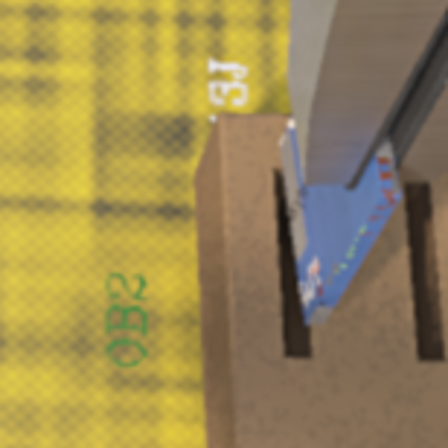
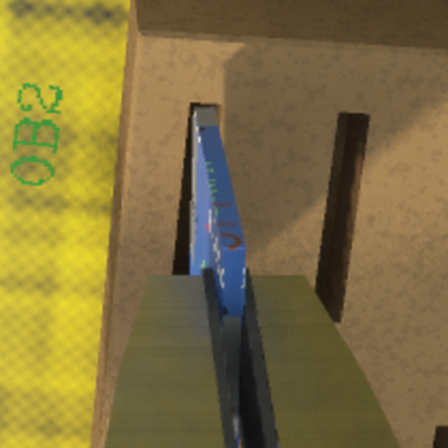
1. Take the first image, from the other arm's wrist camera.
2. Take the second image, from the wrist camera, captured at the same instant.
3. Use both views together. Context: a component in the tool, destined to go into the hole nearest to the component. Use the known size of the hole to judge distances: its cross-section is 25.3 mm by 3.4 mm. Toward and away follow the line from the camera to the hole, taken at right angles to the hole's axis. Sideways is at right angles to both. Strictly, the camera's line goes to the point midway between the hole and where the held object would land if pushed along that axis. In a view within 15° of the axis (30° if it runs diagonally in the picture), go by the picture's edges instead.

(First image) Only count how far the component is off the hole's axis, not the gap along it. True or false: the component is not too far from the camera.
False

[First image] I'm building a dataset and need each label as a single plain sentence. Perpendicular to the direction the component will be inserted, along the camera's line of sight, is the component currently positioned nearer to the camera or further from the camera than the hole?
It is positioned further from the camera.

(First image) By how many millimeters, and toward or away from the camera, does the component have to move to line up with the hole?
2 mm toward the camera.

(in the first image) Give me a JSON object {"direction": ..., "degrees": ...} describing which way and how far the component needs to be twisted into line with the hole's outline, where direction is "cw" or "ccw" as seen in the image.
{"direction": "cw", "degrees": 4.1}

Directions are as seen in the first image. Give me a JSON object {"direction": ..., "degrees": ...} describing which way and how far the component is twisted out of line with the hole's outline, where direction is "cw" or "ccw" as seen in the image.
{"direction": "ccw", "degrees": 4.1}

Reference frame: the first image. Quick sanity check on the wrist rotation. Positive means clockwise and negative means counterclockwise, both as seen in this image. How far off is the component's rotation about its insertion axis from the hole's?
-4.1°
